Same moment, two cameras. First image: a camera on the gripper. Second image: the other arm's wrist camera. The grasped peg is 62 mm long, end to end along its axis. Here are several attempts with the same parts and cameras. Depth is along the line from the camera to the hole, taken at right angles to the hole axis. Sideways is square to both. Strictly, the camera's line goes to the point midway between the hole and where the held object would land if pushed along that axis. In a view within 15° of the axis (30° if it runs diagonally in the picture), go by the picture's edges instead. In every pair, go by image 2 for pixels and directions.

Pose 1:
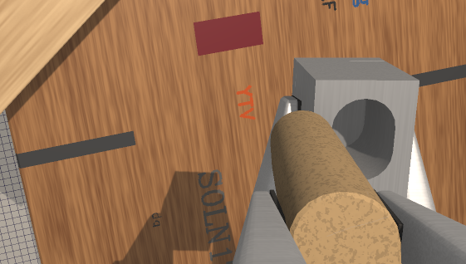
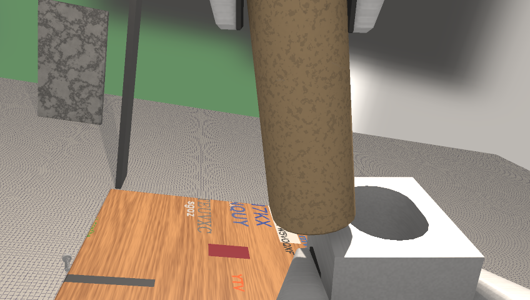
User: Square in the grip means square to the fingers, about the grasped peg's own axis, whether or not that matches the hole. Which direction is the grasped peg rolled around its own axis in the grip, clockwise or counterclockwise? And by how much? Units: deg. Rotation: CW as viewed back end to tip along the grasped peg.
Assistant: Counterclockwise, 5°
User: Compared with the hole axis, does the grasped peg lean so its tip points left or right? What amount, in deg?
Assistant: Right, 7°
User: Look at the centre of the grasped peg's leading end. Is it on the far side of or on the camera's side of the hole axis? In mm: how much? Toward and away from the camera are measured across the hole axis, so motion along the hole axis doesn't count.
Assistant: Camera's side, 7.6 mm
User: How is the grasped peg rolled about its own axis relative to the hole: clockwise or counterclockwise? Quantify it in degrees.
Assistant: Counterclockwise, 5°
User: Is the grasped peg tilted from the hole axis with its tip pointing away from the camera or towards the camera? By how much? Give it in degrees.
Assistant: Towards, 4°
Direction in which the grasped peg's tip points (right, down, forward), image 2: [0.11, 0.96, 0.27]

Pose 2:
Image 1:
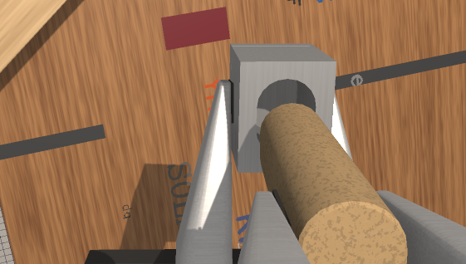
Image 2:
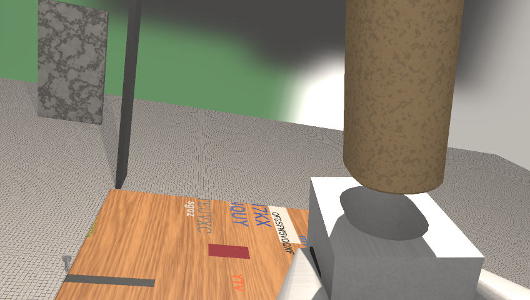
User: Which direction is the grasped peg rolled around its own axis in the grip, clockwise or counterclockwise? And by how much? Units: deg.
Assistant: Counterclockwise, 2°
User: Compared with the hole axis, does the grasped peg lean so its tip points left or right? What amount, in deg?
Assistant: Right, 4°
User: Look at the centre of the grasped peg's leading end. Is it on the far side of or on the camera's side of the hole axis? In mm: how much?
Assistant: Camera's side, 3.9 mm
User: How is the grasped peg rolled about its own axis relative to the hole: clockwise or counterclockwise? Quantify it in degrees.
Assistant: Counterclockwise, 2°
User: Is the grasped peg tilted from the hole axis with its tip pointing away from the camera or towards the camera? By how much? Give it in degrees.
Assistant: Towards, 1°
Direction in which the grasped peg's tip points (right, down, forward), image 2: [0.06, 0.94, 0.33]

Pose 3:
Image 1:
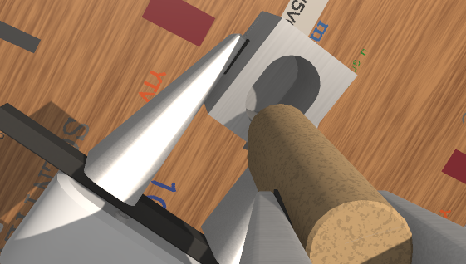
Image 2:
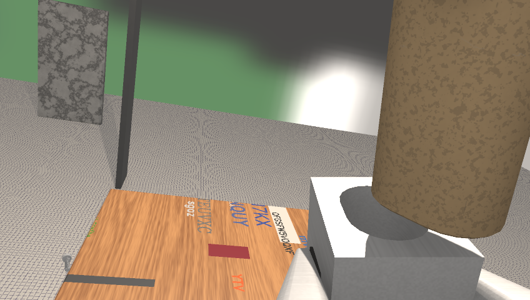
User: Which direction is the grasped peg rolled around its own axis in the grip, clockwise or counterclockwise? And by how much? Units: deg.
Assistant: 0°
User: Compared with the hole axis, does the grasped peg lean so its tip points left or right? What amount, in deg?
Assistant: 0°
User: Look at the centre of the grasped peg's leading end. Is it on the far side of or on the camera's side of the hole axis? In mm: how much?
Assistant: Camera's side, 9.0 mm
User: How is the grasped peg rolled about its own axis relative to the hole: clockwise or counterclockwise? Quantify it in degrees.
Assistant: Counterclockwise, 37°
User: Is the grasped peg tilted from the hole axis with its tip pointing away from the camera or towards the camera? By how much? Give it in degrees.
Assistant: Away, 1°
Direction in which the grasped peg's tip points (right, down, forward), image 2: [0.01, 0.93, 0.38]

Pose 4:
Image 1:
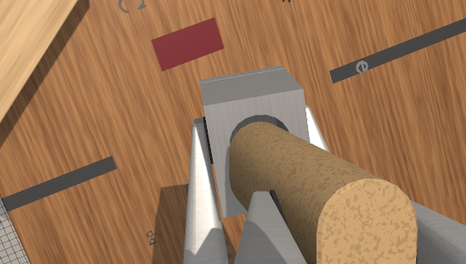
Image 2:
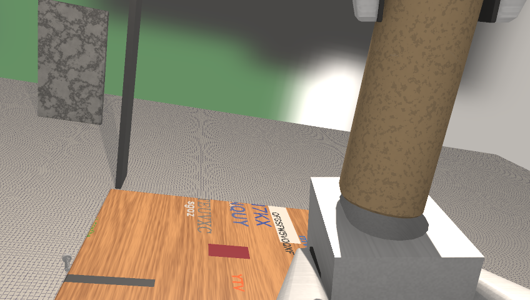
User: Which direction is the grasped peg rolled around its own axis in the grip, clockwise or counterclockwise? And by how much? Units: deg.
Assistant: Counterclockwise, 1°
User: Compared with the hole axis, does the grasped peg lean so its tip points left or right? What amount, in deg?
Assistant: Left, 6°
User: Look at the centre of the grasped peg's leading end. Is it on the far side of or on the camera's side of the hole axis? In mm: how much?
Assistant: Camera's side, 1.5 mm
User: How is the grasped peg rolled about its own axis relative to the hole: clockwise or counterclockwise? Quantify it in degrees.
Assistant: Clockwise, 10°
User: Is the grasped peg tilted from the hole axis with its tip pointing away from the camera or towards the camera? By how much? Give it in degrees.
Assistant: Towards, 12°
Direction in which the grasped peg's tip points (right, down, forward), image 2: [-0.17, 0.96, 0.21]

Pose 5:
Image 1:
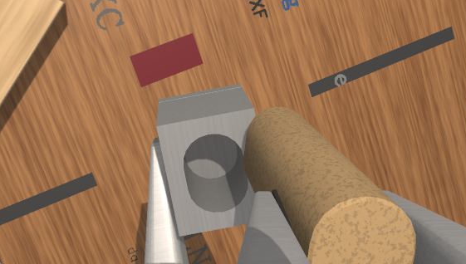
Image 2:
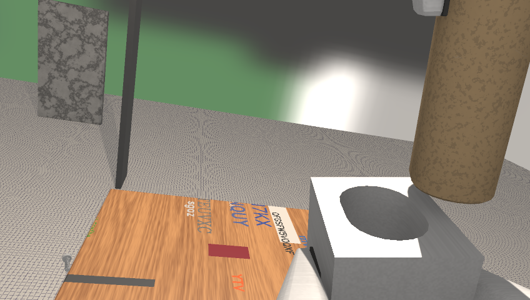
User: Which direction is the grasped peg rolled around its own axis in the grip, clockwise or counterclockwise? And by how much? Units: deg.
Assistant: Clockwise, 6°
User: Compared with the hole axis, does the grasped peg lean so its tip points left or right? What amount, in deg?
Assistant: Left, 1°
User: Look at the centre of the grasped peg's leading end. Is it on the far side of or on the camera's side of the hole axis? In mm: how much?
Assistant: Far side, 13.6 mm
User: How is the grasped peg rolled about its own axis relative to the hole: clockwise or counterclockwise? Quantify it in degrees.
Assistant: Clockwise, 16°
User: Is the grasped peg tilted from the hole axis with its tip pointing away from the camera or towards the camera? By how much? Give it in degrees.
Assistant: Towards, 3°
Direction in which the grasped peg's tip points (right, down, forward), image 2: [-0.03, 0.94, 0.33]

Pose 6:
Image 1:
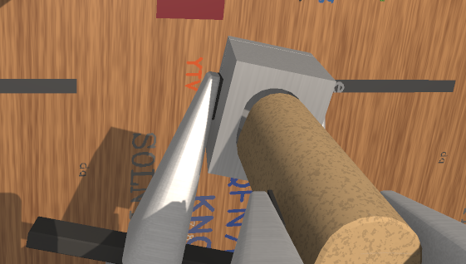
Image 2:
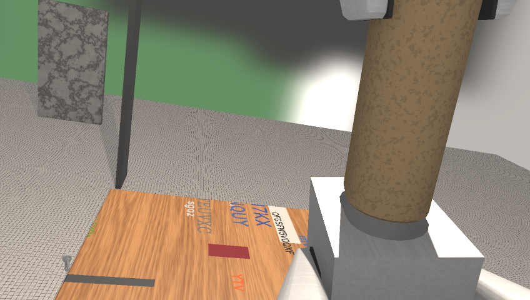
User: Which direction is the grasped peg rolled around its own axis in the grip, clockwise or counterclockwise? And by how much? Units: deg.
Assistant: Clockwise, 20°
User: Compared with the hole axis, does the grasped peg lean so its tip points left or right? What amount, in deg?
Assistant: Left, 3°
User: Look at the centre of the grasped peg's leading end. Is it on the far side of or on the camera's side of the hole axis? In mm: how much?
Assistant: Far side, 0.1 mm
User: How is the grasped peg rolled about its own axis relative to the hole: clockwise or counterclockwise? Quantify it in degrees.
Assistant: Clockwise, 8°
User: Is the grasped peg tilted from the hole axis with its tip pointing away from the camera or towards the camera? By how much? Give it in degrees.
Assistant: Towards, 3°
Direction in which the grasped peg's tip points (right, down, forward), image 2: [-0.07, 0.94, 0.33]
